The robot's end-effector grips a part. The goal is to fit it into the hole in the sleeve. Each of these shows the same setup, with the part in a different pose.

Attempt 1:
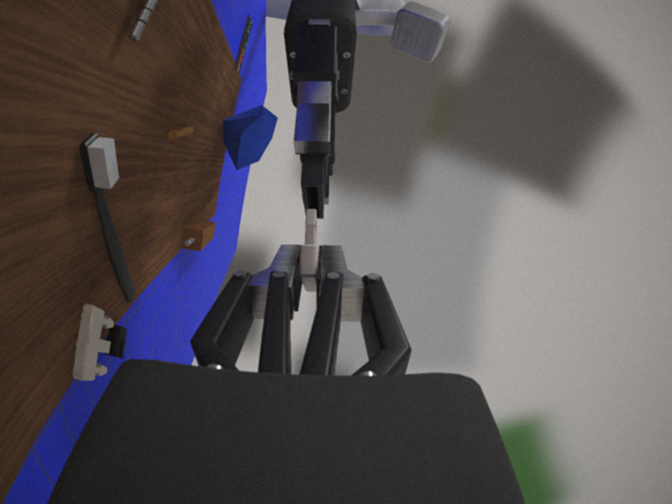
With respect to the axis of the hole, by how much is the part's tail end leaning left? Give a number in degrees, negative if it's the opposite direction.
0
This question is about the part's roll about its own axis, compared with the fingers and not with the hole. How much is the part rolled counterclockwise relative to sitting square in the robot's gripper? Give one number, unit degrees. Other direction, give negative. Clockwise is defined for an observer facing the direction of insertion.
0
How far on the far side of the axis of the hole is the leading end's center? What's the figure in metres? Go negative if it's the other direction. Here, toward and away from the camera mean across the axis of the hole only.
0.0000
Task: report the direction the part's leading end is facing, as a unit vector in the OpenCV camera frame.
[0.01, -0.96, 0.29]
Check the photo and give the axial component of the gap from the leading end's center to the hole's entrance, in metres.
0.0103 m

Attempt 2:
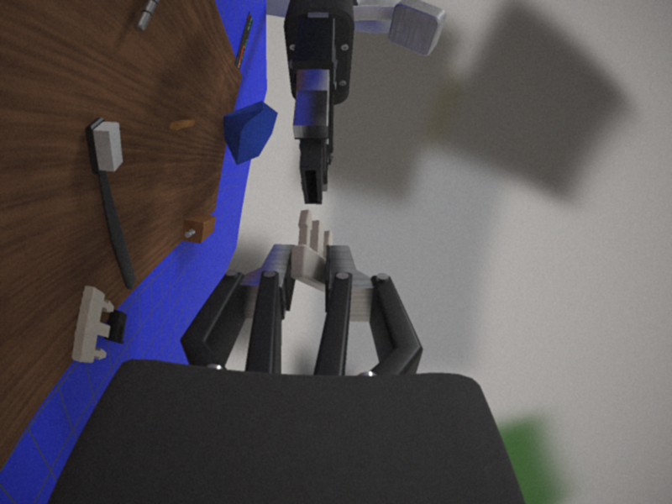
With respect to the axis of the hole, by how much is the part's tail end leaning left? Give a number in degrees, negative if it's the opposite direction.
1
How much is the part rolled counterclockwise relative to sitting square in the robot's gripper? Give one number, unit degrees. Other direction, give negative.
21
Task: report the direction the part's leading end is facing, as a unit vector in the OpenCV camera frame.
[0.03, -0.96, 0.29]
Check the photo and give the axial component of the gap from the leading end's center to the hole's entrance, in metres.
0.0194 m
